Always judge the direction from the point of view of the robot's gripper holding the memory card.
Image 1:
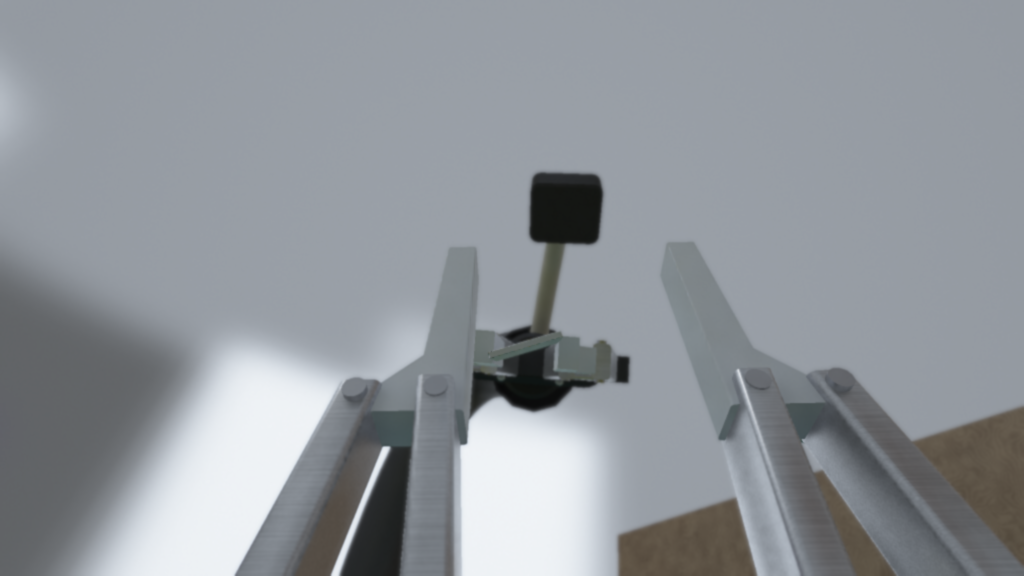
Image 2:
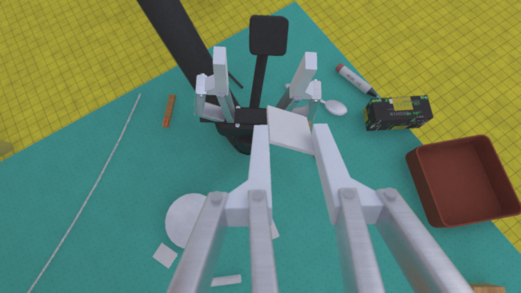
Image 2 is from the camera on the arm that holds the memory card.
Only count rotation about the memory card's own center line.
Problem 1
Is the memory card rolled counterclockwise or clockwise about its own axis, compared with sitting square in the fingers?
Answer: clockwise
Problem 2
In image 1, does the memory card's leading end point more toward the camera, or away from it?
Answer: toward
